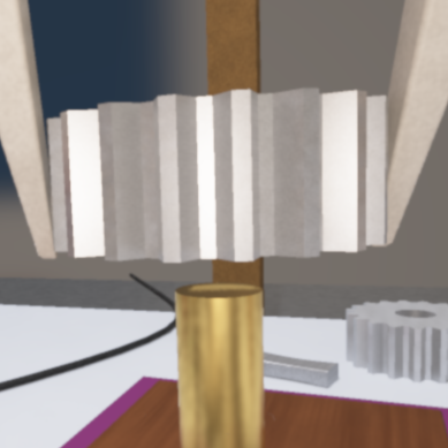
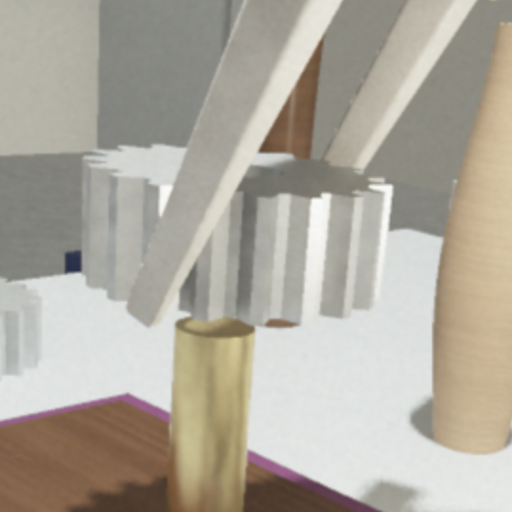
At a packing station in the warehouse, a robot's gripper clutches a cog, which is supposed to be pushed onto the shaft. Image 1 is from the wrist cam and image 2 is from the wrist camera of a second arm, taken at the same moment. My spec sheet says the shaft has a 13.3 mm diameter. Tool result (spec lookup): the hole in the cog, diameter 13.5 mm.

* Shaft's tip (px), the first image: (218, 289)
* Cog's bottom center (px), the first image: (212, 240)
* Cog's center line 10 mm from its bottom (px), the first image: (211, 172)
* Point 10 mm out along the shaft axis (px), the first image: (216, 225)
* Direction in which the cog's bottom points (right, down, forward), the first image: [0.04, 0.99, 0.11]
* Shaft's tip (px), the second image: (215, 326)
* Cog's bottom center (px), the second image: (232, 283)
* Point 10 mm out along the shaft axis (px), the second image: (218, 266)
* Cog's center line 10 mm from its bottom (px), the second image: (236, 221)
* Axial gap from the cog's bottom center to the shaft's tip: 8.0 mm
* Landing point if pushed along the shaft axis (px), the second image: (229, 331)
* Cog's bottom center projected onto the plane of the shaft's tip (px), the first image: (214, 293)
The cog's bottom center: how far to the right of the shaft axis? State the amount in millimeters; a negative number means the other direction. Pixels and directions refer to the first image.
-0.6
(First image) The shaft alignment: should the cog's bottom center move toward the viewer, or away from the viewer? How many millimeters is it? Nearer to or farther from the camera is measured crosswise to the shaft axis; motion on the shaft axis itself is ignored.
Away, 3.2 mm
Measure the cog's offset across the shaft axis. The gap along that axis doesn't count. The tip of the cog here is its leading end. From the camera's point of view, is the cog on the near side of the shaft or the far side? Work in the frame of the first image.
The near side.
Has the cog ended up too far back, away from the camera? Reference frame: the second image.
No
